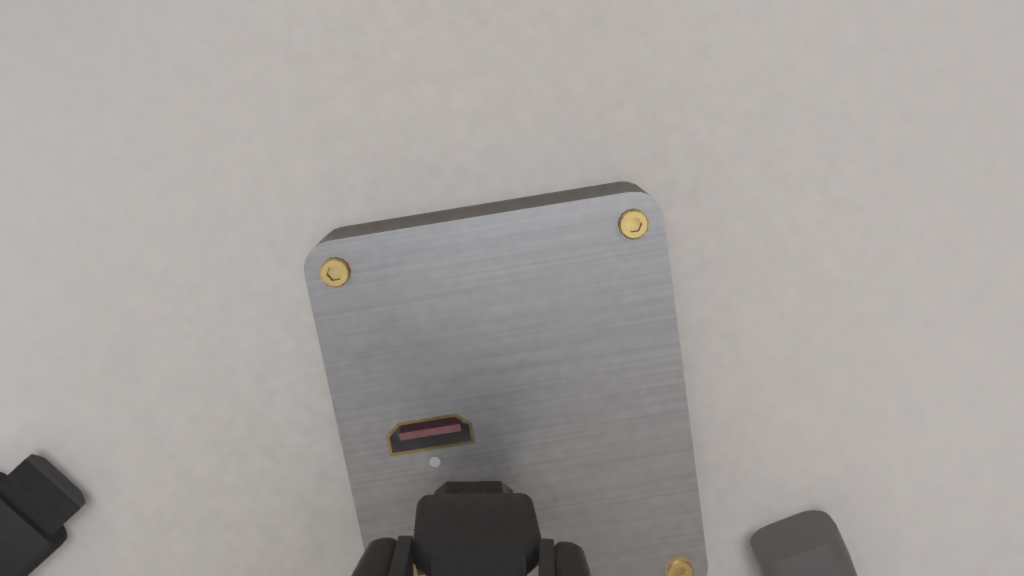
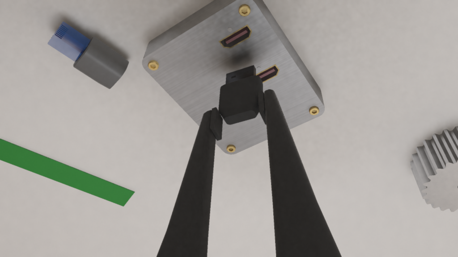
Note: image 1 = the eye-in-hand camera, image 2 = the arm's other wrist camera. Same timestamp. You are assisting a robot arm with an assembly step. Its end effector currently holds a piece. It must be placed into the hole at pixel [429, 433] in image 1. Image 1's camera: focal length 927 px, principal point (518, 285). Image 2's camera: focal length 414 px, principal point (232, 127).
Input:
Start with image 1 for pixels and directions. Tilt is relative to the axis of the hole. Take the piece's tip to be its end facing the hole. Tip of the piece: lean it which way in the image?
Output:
Right
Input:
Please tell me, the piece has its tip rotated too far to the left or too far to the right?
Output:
Too far to the left.
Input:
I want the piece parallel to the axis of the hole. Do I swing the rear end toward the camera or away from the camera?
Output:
away
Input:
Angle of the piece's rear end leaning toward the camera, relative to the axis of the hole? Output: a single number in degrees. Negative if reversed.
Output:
5
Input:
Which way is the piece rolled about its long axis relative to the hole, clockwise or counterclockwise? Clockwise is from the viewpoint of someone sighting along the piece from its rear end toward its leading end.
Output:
clockwise
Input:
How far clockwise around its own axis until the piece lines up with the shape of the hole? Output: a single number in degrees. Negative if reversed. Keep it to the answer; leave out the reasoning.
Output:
-10
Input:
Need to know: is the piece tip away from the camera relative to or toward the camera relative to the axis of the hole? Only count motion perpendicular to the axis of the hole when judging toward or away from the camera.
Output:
away
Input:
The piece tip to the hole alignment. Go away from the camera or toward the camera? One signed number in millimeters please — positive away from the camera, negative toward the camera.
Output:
-8.3
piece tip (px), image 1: (473, 492)
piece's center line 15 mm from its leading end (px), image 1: (476, 526)
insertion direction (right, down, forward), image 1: [-0.02, -0.22, 0.97]
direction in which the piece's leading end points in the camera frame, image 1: [-0.07, -0.15, 0.99]
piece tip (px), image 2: (241, 72)
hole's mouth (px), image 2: (264, 76)
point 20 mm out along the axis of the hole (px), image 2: (265, 101)
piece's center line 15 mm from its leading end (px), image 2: (241, 94)
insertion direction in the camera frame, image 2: [0.03, -0.67, 0.74]
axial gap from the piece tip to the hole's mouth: 4.8 mm
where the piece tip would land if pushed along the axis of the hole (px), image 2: (241, 66)
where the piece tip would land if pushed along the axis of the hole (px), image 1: (474, 481)
